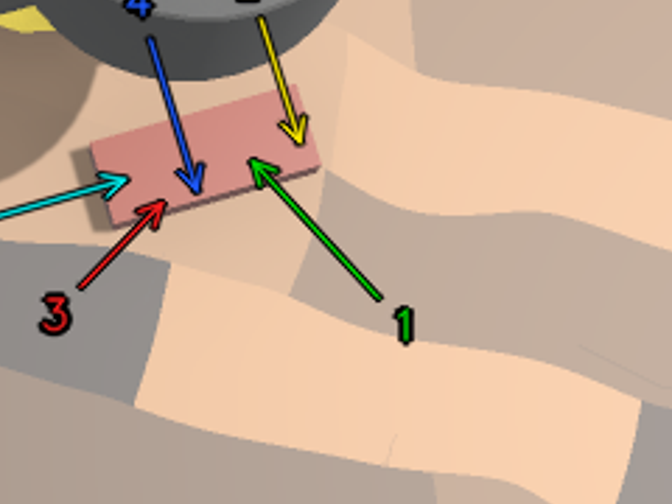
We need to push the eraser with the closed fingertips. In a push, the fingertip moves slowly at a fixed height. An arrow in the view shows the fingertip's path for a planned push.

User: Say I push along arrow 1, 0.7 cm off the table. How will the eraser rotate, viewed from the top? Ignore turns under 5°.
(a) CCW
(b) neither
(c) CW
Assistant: a
